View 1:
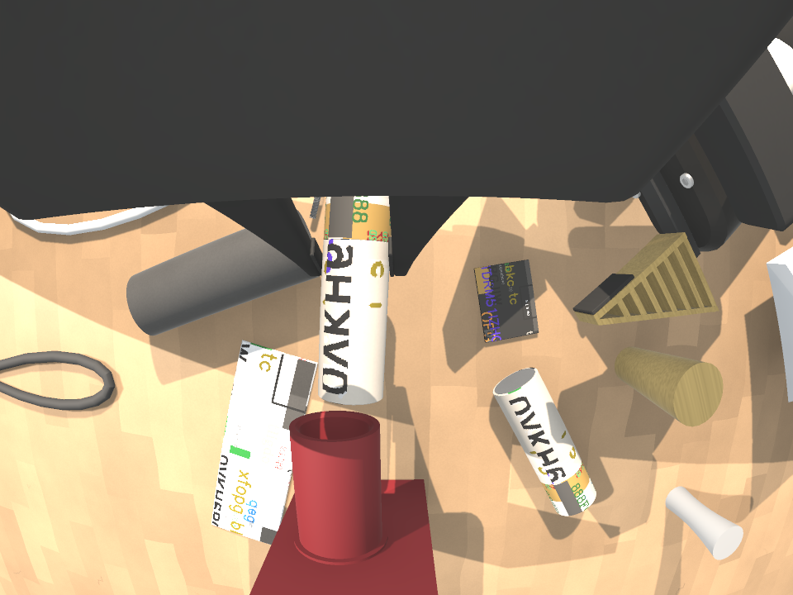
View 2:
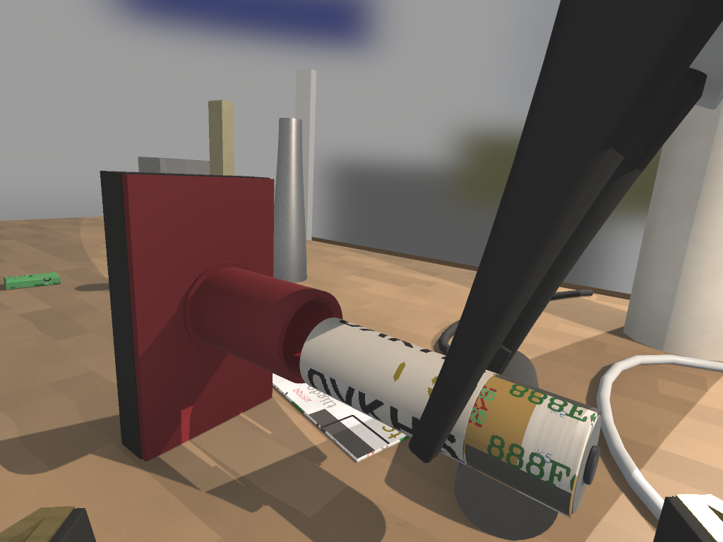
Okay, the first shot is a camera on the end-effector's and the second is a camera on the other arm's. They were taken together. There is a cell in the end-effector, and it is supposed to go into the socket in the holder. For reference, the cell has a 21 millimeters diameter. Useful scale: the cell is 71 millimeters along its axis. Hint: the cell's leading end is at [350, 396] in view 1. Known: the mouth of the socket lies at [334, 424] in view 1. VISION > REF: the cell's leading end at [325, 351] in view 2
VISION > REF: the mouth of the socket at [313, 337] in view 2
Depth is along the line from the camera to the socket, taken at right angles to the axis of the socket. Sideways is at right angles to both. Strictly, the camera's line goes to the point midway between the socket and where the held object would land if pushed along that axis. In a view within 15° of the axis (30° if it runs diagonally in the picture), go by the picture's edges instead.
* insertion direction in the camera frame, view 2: [-0.81, -0.17, 0.56]
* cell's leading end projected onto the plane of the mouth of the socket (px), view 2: [300, 342]
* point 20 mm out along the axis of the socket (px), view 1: [332, 365]
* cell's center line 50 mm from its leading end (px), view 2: [488, 421]
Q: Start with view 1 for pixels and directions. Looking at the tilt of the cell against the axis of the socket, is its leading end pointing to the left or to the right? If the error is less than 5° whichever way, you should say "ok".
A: ok
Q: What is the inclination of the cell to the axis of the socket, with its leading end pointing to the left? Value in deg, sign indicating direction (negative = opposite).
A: 3
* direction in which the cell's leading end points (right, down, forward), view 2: [-0.77, -0.19, 0.60]
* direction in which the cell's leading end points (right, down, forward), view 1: [-0.05, 1.00, 0.06]
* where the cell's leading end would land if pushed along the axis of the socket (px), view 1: [351, 425]
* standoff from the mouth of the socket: 10.0 mm
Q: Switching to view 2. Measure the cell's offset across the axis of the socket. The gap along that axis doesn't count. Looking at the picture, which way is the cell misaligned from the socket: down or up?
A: Down
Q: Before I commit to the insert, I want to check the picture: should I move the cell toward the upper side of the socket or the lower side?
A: Move it toward the upper side in the picture.
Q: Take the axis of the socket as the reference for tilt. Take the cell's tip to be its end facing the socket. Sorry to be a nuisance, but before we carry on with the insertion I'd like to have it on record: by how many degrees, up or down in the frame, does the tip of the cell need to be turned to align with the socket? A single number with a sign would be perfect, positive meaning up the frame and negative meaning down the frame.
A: -2°
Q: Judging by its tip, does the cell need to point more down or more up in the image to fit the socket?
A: down
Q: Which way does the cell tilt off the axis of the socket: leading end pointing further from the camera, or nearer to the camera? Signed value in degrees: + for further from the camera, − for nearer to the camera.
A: 3
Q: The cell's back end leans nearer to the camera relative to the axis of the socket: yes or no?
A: yes
